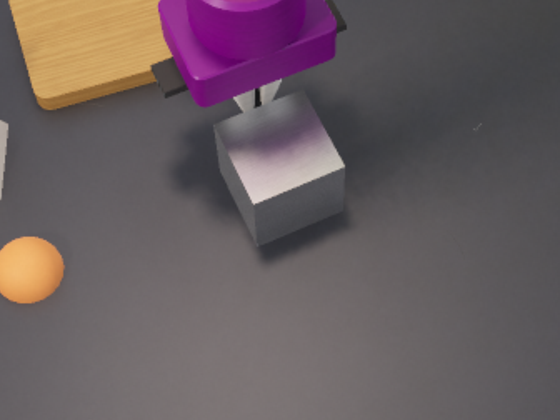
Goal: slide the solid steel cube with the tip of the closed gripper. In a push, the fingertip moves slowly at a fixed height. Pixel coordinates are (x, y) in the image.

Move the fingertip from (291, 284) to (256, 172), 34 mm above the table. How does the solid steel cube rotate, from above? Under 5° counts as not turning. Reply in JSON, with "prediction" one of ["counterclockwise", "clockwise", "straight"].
{"prediction": "clockwise"}
